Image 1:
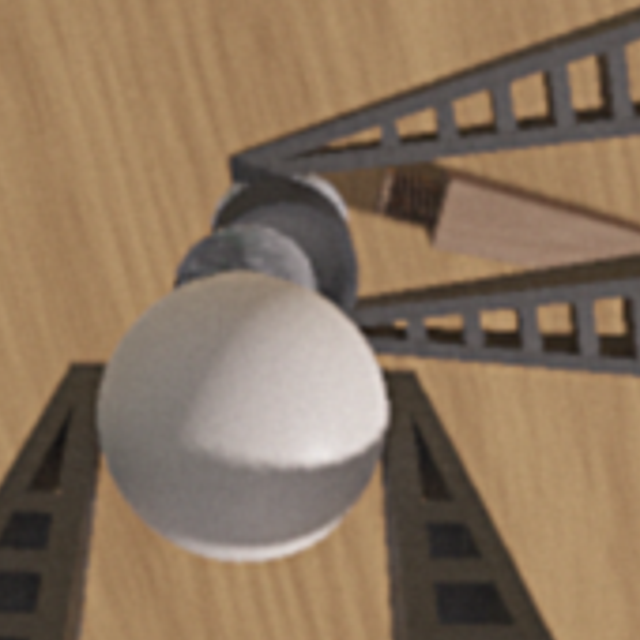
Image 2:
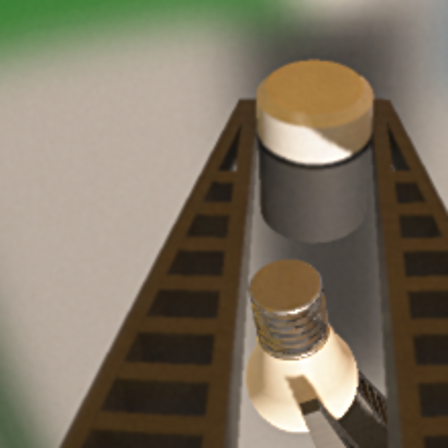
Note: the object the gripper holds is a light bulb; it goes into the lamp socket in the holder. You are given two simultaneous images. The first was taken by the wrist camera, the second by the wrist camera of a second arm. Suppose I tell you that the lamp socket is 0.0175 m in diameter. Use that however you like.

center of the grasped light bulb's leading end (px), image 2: (285, 284)
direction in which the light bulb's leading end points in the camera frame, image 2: [-0.10, -0.84, -0.53]
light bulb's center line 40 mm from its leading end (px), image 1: (241, 439)
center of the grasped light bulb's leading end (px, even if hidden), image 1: (243, 289)
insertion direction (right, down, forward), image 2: [0.01, -0.85, -0.52]
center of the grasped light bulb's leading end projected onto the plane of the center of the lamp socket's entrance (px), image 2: (283, 193)
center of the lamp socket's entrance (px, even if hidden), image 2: (313, 207)
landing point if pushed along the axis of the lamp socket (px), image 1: (244, 239)
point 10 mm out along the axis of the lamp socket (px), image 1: (283, 296)
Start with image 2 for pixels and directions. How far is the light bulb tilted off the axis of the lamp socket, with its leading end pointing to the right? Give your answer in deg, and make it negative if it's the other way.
-6
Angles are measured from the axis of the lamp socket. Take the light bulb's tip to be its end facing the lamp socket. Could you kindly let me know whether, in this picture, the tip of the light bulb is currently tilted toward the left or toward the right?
The tip is tilted toward the left.
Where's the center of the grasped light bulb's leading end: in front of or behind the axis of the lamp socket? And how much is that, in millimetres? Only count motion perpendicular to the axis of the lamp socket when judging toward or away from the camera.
behind, 4 mm
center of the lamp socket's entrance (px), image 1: (282, 277)
